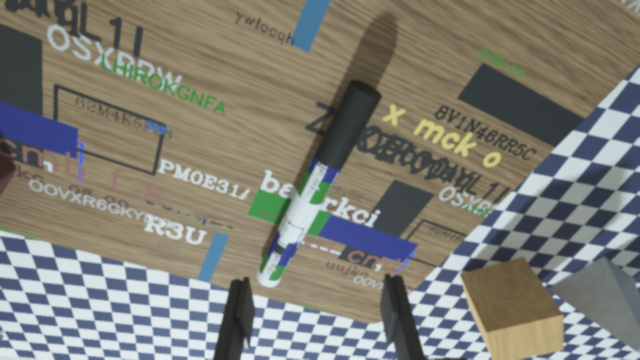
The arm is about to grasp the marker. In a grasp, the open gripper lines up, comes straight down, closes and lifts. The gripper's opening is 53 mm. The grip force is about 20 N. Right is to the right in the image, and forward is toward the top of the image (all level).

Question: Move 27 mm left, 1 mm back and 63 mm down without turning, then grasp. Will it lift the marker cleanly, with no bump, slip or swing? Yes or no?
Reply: No
